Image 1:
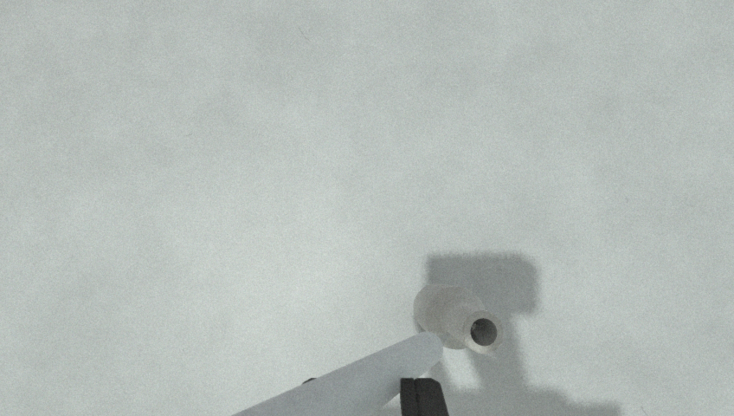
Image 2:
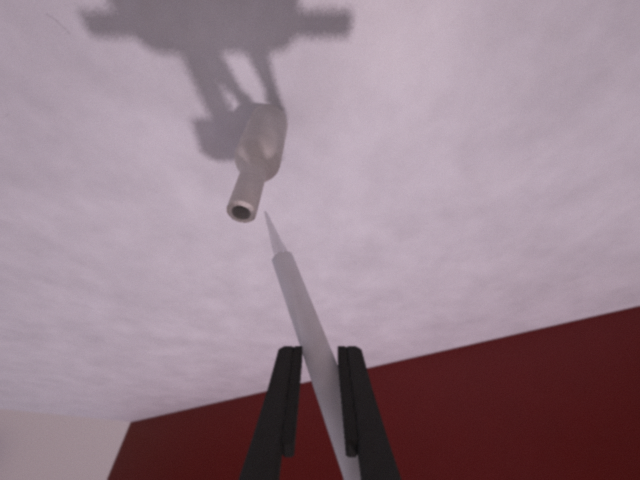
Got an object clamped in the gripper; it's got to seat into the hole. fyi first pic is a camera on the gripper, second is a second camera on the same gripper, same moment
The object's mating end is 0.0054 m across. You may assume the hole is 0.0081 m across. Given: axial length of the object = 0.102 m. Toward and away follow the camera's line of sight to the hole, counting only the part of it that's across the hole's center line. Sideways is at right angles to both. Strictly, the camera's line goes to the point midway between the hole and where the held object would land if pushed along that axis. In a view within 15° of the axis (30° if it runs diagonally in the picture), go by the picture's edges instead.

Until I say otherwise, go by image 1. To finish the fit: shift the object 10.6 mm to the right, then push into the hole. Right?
No. Swing the object's tail end 21° to the right, pivoting on its leading end. Then make that move, and push it straight in.
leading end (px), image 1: (448, 335)
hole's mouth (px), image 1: (483, 332)
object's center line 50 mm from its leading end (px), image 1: (397, 366)
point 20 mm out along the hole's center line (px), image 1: (504, 342)
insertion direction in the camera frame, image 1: [0.00, 0.17, 0.99]
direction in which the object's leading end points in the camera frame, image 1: [0.37, 0.17, 0.91]
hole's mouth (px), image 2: (241, 212)
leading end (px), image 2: (265, 211)
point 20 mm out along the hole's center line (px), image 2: (230, 248)
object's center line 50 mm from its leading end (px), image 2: (303, 314)
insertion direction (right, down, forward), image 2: [0.00, -0.74, 0.67]
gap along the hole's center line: 0.3 mm
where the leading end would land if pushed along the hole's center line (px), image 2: (265, 211)
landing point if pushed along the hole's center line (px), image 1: (448, 334)
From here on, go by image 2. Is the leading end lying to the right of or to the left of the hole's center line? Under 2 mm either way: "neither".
right
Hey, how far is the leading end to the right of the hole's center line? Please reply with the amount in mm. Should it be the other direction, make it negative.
9.5
